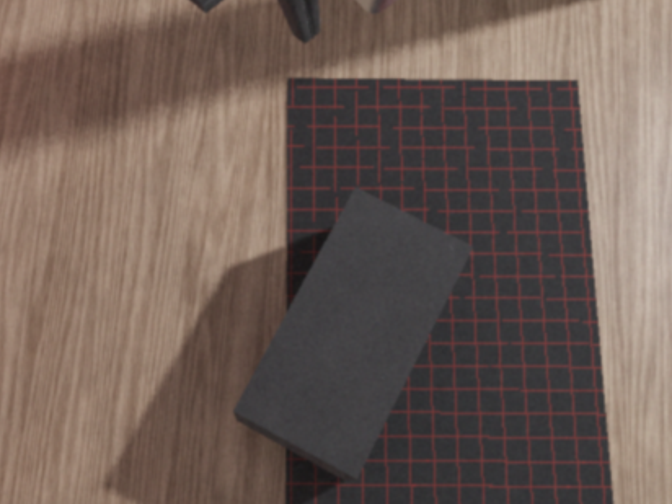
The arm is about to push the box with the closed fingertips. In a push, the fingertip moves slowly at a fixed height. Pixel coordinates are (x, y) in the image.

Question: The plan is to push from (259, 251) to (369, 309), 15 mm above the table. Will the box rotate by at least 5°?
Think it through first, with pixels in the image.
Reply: In the image, it goes mostly right.
The center of mass is at (350, 337). Projected to the push's height, it's at (347, 343).
The push's line passes above the center of mass.
Pushing right, above the center of mass, turns it clockwise.
Answer: Yes.
